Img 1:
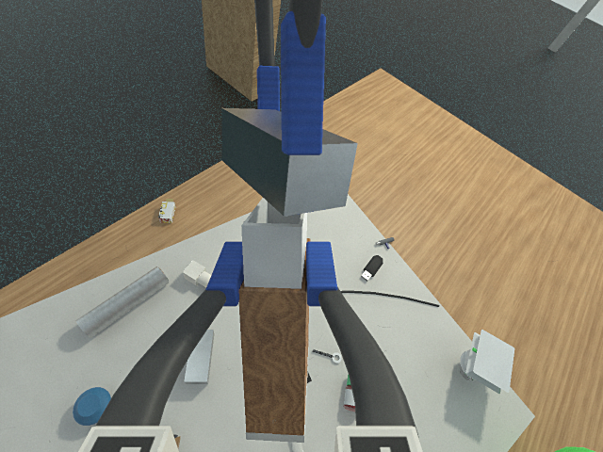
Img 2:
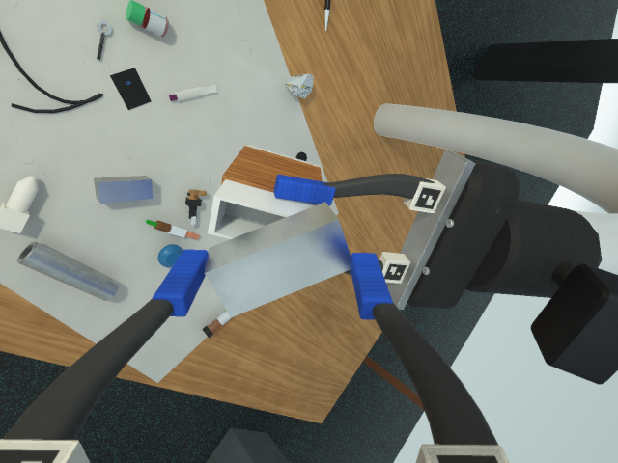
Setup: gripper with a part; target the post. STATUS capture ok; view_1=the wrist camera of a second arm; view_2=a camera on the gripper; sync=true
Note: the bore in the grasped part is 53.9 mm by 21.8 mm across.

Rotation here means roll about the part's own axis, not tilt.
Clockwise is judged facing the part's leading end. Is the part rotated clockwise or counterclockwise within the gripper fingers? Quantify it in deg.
Clockwise, 20 deg

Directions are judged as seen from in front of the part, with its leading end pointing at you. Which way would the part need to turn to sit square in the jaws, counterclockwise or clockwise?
Counterclockwise
